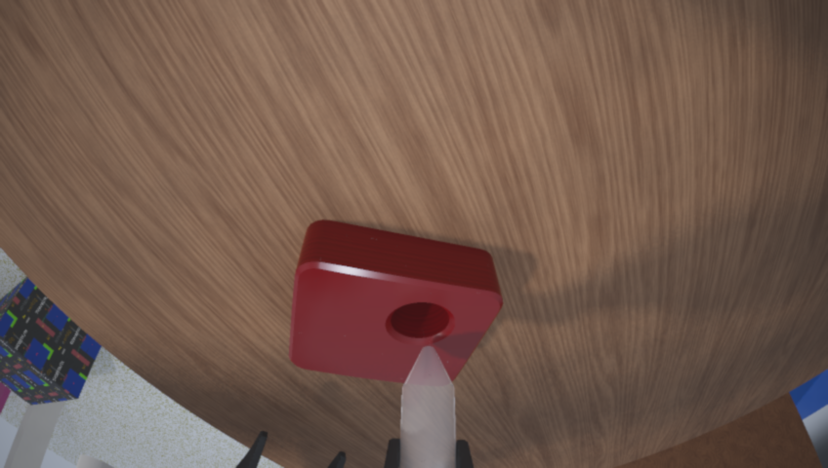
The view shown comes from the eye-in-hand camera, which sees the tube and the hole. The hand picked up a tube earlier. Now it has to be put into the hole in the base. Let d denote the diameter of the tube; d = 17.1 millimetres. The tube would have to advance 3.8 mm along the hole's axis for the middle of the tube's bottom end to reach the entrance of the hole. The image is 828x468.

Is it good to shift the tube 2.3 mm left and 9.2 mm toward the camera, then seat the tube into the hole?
No. Swing the tube's tail end 3° right and 6° toward the camera, pivoting on its tip. Then make that move, and guide it straight in.
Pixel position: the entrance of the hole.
(420, 325)
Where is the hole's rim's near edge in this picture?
(419, 306)
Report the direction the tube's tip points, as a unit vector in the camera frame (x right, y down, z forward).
[0.02, -0.72, 0.70]
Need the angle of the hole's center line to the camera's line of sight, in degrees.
52°
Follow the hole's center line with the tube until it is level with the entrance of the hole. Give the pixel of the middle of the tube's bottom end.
(427, 340)
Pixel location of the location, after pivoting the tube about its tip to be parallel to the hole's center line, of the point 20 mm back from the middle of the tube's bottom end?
(431, 399)
